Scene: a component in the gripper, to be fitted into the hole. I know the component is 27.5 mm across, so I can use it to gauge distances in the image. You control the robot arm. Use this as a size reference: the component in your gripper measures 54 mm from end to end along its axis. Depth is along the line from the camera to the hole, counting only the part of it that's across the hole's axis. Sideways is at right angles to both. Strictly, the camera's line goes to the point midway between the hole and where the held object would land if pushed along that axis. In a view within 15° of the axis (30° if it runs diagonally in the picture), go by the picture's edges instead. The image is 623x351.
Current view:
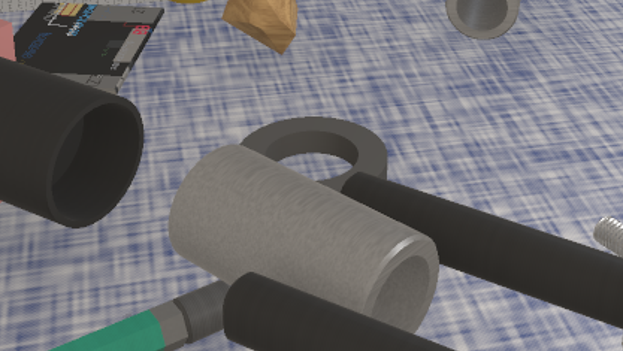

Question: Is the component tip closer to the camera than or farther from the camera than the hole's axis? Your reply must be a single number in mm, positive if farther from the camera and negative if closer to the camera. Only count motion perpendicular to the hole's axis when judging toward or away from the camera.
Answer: -2.1
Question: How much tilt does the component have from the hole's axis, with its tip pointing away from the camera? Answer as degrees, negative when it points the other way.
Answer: 7
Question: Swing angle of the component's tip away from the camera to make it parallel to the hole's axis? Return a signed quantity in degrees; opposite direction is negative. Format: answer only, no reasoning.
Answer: -7
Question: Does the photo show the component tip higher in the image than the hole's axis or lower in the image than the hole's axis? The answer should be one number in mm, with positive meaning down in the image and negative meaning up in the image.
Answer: -0.6
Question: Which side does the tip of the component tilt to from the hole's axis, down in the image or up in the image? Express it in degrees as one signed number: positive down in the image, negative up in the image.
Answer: -6
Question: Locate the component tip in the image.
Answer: (216, 201)
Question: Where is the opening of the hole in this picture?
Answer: (97, 161)
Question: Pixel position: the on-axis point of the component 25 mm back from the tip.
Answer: (296, 245)
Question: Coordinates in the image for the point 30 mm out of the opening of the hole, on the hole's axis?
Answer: (198, 198)
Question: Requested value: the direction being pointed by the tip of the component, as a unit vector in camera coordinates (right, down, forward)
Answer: [-0.82, -0.26, 0.52]
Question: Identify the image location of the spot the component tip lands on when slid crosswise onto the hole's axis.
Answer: (219, 206)
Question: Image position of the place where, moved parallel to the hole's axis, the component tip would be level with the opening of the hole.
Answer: (93, 157)
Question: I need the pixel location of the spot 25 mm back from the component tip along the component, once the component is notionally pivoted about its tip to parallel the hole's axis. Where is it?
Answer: (309, 235)
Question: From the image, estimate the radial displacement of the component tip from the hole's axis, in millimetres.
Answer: 2.2
